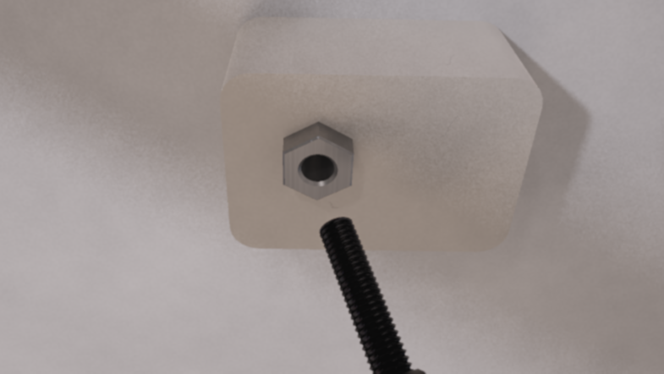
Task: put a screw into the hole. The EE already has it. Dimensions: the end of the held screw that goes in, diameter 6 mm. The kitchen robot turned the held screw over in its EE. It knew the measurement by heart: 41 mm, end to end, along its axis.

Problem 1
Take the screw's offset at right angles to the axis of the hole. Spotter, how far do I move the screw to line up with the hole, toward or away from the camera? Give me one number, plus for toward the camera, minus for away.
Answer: -1.3 mm

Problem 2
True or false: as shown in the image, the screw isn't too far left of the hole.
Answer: True

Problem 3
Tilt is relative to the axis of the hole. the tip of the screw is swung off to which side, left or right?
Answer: left

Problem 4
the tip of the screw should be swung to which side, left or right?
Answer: right

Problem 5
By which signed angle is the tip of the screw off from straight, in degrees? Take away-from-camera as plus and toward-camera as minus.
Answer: -19°
